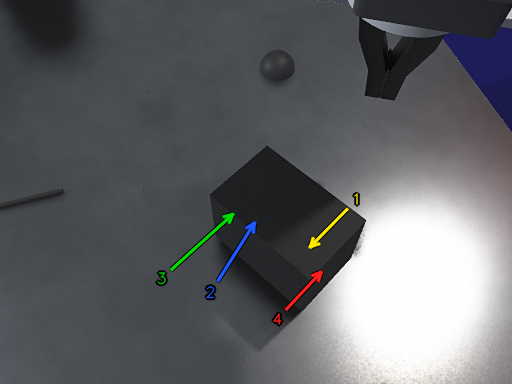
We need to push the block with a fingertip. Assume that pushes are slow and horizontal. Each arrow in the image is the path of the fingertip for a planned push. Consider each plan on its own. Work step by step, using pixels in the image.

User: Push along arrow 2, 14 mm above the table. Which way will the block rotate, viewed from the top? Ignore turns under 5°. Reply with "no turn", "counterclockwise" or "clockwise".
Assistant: Center of mass: [284, 228]
Path: [218, 280] to [254, 223]
Looking along the push, its line passes 26 mm left of the center of mass.
Pushing on the left turns it clockwise.
Answer: clockwise

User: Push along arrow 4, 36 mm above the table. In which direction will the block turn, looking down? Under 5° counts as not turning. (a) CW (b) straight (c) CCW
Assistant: Center of mass: [284, 228]
Path: [286, 308] to [320, 272]
Looking along the push, its line passes 43 mm right of the center of mass.
Pushing on the right turns it counterclockwise.
Answer: c
